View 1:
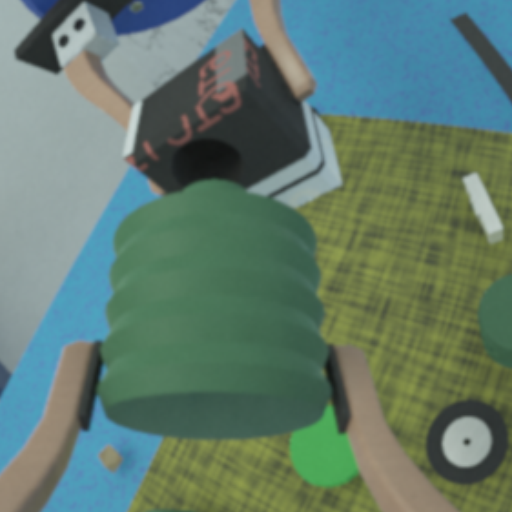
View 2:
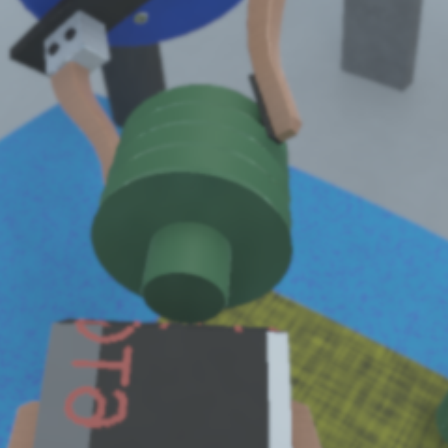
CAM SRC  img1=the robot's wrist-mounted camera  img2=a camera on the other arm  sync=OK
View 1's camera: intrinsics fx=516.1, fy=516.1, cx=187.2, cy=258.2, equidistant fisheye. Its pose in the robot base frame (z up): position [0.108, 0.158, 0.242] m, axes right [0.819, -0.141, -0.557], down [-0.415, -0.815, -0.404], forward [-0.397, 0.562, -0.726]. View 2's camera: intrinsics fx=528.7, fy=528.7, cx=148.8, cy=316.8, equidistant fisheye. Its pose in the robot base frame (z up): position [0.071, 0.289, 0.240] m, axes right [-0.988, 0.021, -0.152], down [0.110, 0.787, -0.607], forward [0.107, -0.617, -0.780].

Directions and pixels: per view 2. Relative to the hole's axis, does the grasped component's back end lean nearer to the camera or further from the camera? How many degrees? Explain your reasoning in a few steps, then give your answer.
Tip at (183, 299)
30 mm back along its center line: (198, 191)
If it were straight, that would be at (188, 179)
The difference has a component of 10.6 px further from the camera
At about 3.09 px/mm, that's 10.6 / 3.09 = 3.4 mm
Its back end leans asin(3.4 / 30) = 7° that way, so its tip points nearer to the camera
So: further, 7°
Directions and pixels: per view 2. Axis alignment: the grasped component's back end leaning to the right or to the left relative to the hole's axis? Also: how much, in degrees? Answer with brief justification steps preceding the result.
Tip at (183, 299)
30 mm back along its center line: (198, 191)
If it were straight, that would be at (188, 179)
The difference has a component of 11.0 px to the right
At about 4.61 px/mm, that's 11.0 / 4.61 = 2.4 mm
Its back end leans asin(2.4 / 30) = 5° that way, so its tip points to the left
So: right, 5°
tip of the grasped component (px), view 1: (214, 202)
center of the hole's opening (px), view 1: (207, 167)
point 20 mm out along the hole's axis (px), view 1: (205, 234)
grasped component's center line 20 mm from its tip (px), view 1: (214, 288)
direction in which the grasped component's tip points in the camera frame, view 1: [0.03, -0.86, 0.51]
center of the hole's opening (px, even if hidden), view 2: (189, 353)
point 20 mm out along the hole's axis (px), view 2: (192, 257)
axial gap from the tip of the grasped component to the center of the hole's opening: 11.3 mm
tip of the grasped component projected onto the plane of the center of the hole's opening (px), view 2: (181, 356)
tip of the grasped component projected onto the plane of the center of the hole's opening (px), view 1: (215, 167)
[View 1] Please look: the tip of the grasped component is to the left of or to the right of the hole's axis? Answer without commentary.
right
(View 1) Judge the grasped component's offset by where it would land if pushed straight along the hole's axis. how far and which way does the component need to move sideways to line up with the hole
1.8 mm left
